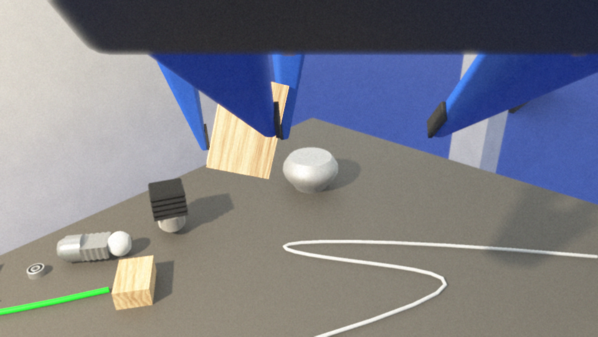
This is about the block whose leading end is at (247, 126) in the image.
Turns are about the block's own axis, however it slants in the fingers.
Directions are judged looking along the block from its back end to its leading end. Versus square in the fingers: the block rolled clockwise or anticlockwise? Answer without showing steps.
Anticlockwise

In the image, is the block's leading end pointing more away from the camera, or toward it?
Toward

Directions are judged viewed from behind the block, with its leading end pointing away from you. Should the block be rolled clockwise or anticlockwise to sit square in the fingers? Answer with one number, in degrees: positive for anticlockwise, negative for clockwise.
-19

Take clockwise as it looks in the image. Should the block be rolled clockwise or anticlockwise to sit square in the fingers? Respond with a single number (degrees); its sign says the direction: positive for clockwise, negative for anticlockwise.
-19

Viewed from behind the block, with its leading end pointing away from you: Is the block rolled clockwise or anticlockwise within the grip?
Anticlockwise
